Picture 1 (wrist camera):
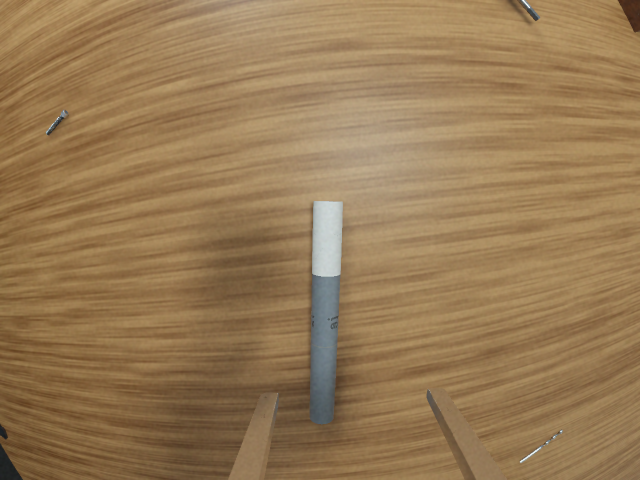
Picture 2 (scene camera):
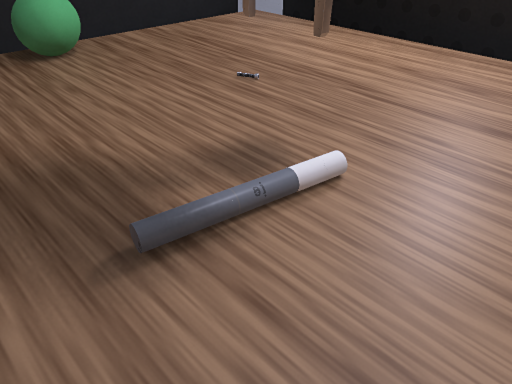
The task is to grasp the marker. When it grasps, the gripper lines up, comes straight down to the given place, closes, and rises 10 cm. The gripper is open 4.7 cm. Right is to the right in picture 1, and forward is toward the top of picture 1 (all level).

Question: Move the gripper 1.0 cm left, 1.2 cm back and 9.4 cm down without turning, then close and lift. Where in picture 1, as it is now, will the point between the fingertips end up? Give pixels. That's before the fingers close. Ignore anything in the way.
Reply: (322, 322)

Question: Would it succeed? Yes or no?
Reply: Yes
